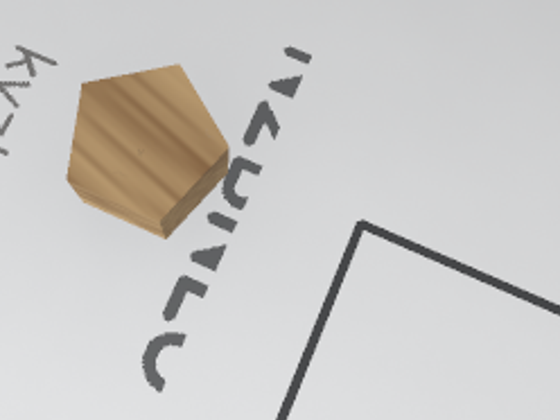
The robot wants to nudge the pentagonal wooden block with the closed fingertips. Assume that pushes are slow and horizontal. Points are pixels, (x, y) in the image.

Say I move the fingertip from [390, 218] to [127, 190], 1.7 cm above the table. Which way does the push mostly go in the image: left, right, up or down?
left

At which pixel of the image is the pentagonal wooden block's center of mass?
[147, 152]

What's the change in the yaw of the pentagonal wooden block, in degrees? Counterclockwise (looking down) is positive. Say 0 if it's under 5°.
-39
